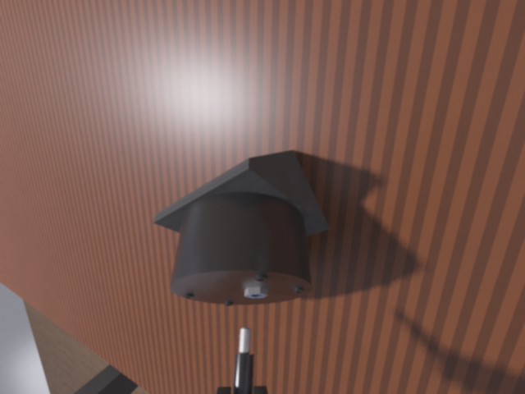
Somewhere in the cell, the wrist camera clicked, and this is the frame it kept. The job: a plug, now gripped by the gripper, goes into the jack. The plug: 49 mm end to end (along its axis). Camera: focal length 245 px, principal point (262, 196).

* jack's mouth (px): (256, 295)
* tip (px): (246, 328)
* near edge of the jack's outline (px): (256, 294)
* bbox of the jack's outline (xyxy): [250, 294, 261, 296]
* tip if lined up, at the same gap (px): (256, 328)
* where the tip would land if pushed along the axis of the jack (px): (246, 294)

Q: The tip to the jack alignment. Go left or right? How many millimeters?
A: right, 5.1 mm

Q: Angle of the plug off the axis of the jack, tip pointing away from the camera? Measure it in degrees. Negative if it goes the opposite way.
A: 0

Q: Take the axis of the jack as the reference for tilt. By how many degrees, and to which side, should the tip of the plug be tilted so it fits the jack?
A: 2° to the left

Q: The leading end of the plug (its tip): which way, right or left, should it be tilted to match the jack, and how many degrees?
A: Left, 2°

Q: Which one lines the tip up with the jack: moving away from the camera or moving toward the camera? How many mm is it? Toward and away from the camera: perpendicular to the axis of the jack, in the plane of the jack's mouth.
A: Unclear from this view: probably between 1.0 mm away and 12.0 mm away. I'd look again from closer, or from another side.
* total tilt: 2°
